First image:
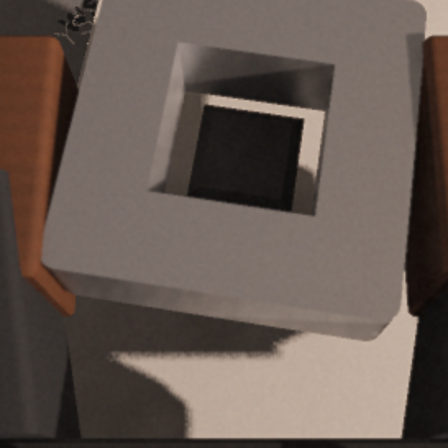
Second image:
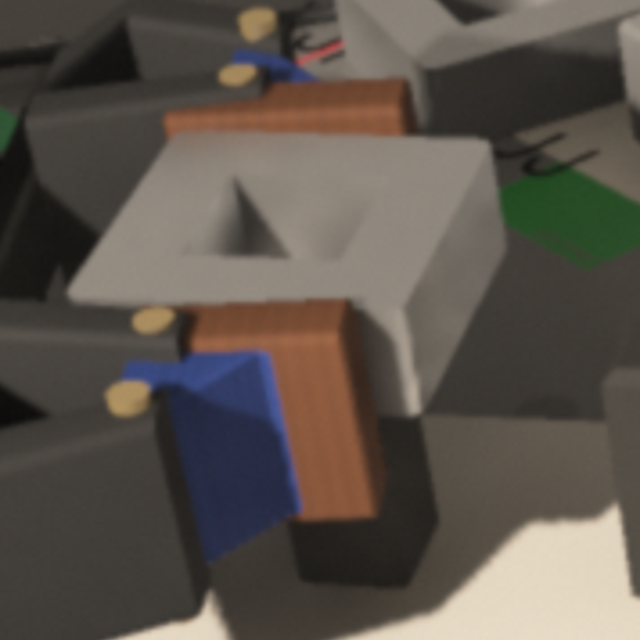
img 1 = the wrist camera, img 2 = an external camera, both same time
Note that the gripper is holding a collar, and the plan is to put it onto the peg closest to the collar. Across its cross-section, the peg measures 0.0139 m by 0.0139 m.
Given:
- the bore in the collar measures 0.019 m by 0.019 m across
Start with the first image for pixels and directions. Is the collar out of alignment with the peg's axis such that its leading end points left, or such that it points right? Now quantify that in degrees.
0.0°
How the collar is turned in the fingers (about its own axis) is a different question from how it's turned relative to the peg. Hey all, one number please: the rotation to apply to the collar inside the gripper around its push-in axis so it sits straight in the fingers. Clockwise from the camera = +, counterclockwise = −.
-9.0°
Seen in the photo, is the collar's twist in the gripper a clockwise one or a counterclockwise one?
It's a clockwise twist.
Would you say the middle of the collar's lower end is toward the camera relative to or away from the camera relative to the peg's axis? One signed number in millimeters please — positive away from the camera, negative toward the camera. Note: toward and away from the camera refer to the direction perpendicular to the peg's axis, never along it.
-2.2
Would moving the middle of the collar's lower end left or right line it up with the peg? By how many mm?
right, 0.4 mm
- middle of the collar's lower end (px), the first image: [243, 167]
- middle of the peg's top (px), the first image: [246, 154]
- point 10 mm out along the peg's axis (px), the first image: [247, 125]
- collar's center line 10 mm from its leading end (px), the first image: [243, 139]
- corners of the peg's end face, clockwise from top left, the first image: [213, 111], [292, 123], [281, 199], [199, 186]
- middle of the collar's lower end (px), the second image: [306, 321]
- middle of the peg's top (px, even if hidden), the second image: [326, 331]
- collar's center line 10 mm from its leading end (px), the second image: [291, 247]
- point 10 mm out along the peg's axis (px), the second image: [311, 257]
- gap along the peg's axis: 1.2 mm
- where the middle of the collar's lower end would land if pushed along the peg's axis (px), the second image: [308, 330]
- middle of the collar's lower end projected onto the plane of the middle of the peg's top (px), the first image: [243, 170]
